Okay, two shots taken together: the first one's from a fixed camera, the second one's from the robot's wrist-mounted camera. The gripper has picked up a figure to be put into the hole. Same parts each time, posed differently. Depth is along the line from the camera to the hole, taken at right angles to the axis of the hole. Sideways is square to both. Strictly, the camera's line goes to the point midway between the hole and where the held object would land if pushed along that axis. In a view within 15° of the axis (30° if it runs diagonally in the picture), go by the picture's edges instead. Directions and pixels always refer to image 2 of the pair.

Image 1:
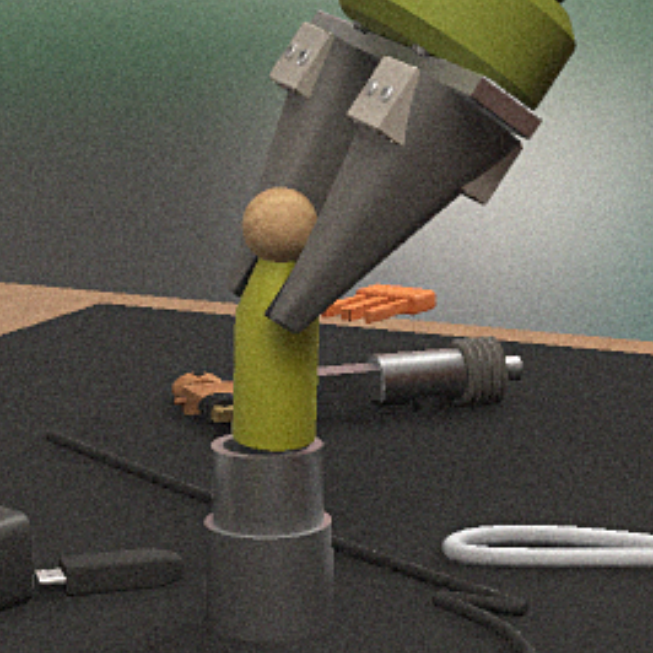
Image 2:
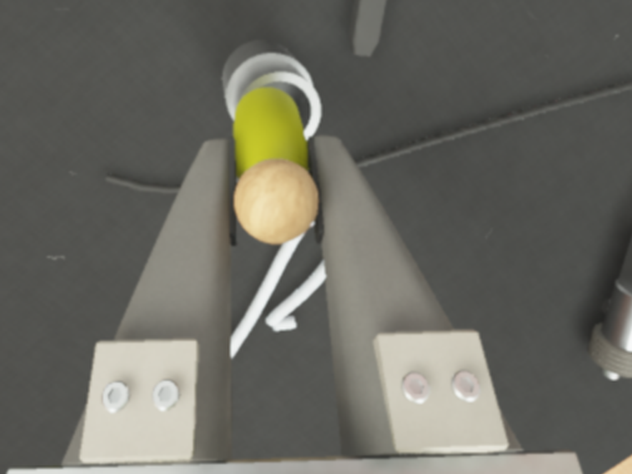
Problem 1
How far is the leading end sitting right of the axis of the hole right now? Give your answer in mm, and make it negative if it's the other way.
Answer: -4.2
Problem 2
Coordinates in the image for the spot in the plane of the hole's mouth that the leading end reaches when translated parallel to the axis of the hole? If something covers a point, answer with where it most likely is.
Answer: [265, 114]

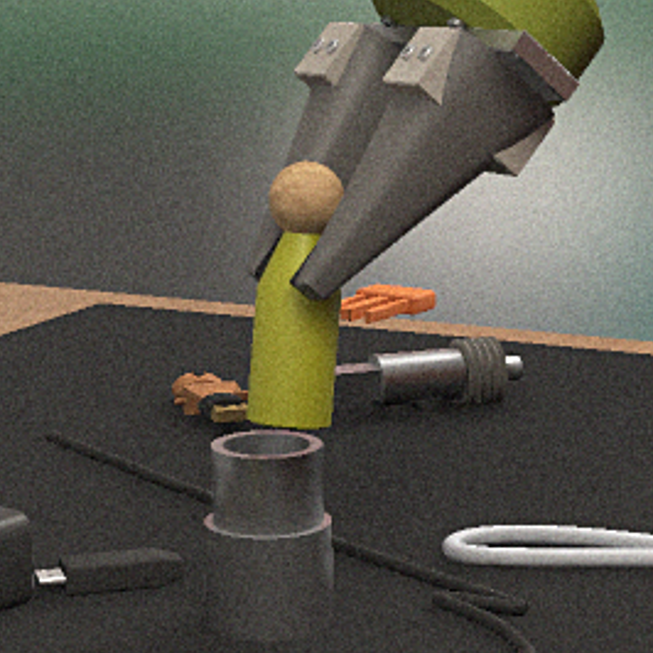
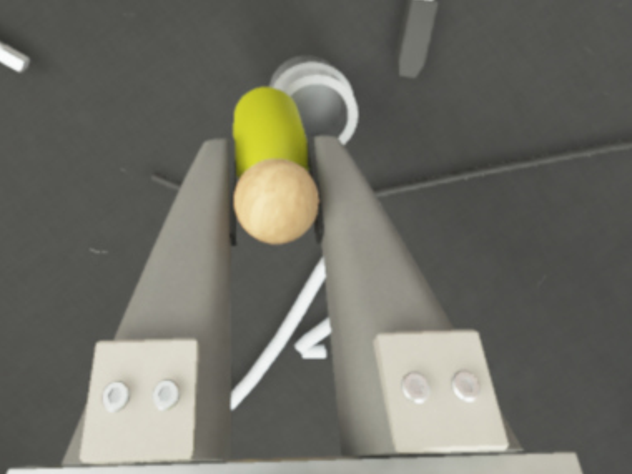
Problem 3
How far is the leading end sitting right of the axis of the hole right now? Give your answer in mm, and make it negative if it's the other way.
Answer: -16.9
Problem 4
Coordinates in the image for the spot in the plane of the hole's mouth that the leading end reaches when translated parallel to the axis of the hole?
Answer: [266, 111]
